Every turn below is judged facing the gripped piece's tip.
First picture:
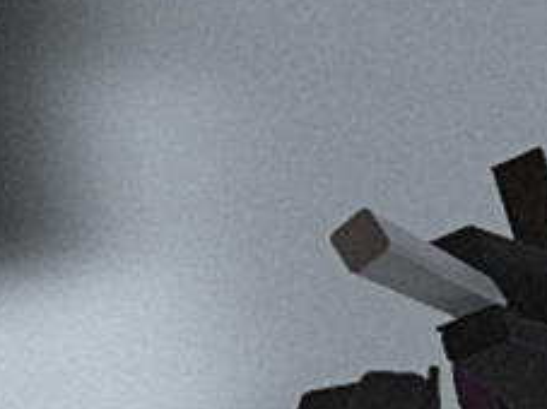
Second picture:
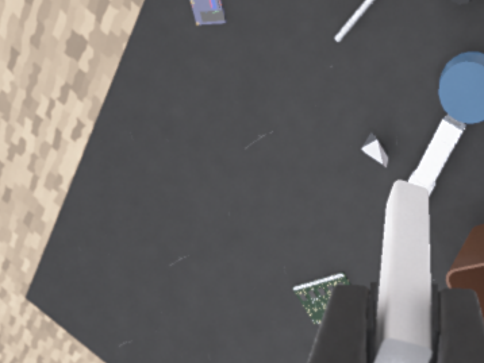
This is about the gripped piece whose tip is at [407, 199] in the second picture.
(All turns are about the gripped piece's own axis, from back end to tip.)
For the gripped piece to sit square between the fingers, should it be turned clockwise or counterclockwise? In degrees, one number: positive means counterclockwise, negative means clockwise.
-16
